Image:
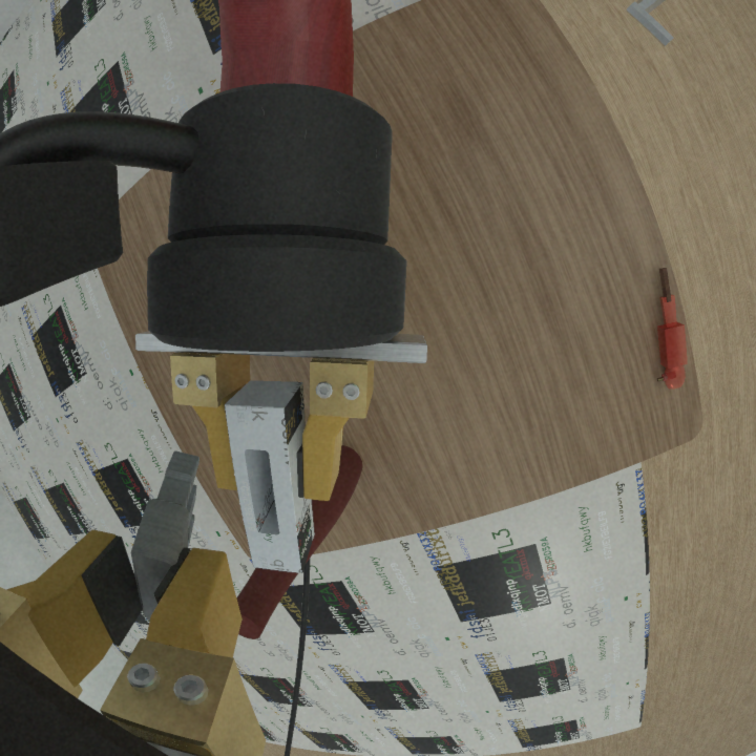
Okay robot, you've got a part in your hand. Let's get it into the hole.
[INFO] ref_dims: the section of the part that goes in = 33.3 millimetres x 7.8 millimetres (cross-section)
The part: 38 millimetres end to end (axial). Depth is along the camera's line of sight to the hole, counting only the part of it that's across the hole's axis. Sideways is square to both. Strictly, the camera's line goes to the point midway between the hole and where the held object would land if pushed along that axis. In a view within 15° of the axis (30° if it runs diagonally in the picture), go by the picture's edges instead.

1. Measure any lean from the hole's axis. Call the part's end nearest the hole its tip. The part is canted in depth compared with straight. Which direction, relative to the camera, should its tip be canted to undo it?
Away from the camera
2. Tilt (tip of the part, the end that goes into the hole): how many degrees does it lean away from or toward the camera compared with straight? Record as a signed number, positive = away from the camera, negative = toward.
-4°
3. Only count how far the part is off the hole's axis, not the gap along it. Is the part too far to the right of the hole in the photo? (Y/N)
N
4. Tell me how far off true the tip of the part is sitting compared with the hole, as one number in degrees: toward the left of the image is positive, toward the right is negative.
16°
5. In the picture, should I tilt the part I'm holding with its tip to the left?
No
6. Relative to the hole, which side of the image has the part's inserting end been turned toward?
Left
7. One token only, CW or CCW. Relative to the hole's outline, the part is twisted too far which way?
CW
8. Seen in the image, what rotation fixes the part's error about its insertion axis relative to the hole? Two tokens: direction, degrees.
anticlockwise 19
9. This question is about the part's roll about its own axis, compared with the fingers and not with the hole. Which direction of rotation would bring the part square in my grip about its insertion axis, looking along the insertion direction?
Counterclockwise
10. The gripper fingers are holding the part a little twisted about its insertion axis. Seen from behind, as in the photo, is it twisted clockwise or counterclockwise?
Clockwise
